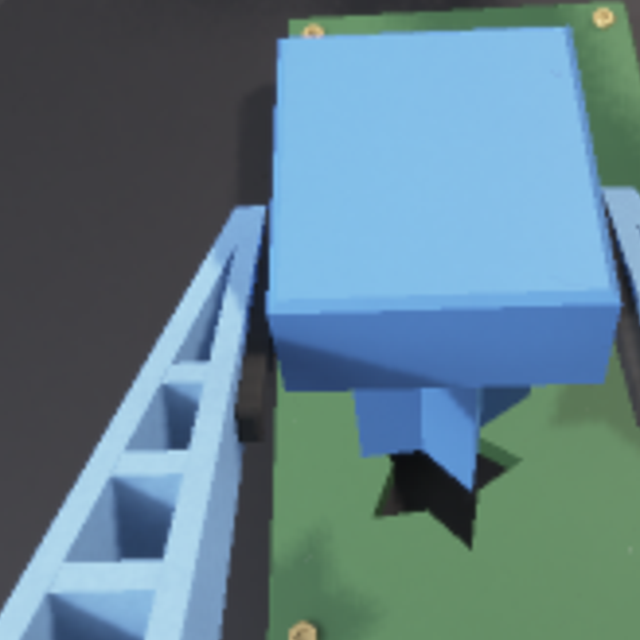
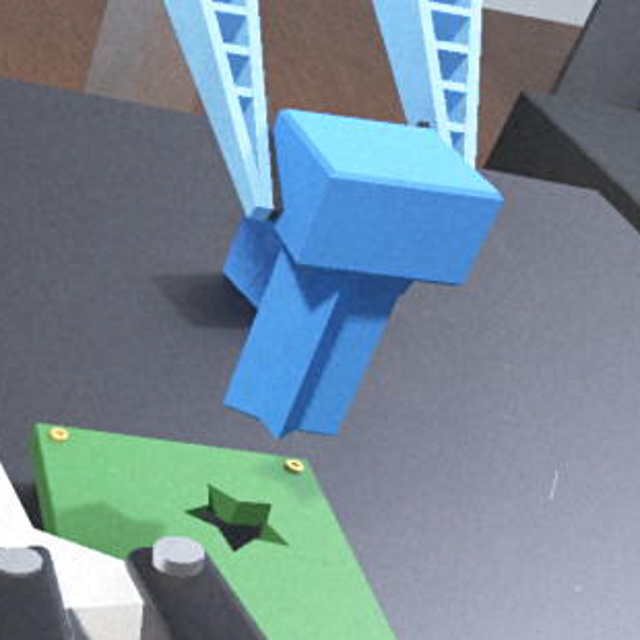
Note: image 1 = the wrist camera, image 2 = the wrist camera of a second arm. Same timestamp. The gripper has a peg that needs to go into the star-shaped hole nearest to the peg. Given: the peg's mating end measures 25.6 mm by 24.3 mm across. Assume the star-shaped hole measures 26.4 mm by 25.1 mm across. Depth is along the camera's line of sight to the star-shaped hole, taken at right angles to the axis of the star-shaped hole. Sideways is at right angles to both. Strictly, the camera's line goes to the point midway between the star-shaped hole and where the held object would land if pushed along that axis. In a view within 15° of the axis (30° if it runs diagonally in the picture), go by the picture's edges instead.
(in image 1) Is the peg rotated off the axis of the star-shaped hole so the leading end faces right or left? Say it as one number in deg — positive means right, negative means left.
-1

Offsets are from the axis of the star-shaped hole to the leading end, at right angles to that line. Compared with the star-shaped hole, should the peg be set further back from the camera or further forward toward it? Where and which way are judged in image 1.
Further back

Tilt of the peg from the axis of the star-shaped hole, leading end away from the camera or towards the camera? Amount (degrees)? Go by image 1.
0 degrees
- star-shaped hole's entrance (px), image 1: (438, 462)
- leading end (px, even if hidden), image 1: (436, 402)
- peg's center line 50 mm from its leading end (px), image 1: (433, 227)
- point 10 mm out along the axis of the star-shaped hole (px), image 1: (437, 439)
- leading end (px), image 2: (277, 414)
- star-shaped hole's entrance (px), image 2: (237, 518)
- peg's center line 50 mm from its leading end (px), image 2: (358, 219)
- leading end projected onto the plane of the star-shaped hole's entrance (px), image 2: (234, 513)
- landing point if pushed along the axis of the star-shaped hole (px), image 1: (440, 476)
